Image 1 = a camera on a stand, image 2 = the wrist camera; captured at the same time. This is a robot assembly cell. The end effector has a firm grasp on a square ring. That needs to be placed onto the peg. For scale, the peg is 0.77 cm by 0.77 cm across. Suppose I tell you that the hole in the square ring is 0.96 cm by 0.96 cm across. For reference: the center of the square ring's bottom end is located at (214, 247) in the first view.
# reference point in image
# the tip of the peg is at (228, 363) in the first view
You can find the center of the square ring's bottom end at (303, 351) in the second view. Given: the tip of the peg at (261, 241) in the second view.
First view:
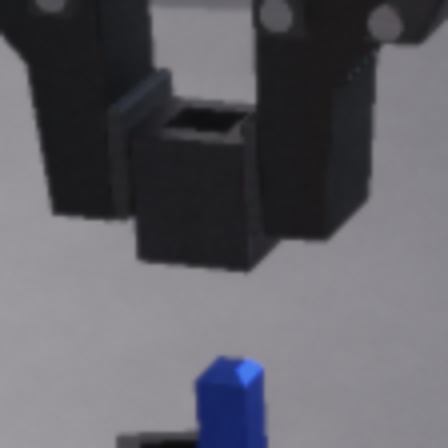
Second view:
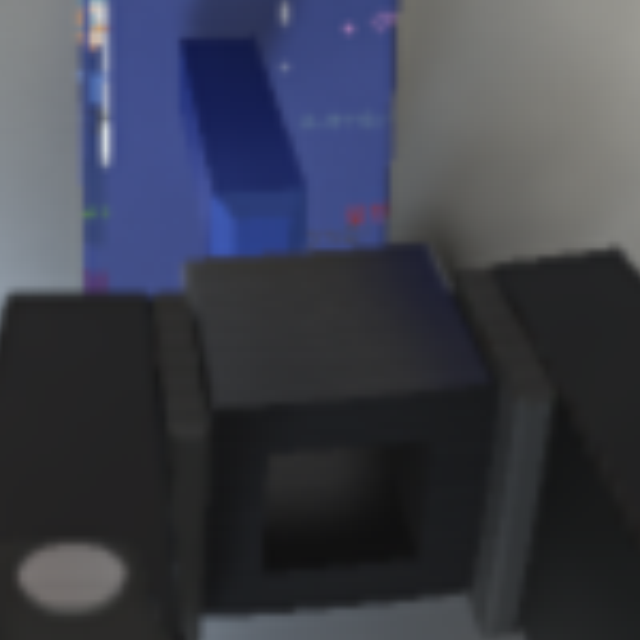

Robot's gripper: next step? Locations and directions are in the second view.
Shift the square ring 0.9 mm to the left. Then guide it straight on.
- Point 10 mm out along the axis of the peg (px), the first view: (223, 297)
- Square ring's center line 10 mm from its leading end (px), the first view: (209, 179)
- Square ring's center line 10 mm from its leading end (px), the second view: (324, 430)
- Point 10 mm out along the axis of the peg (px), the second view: (277, 303)
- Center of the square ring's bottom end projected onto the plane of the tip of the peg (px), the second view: (271, 237)
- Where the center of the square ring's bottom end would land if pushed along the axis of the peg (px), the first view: (221, 363)
